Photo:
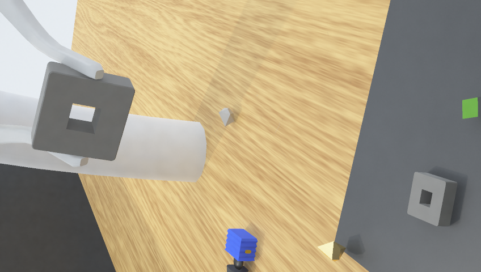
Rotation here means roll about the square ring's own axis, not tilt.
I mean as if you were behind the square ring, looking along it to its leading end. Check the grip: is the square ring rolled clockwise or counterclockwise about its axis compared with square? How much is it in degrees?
counterclockwise, 5 degrees
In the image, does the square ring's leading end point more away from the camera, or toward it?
toward
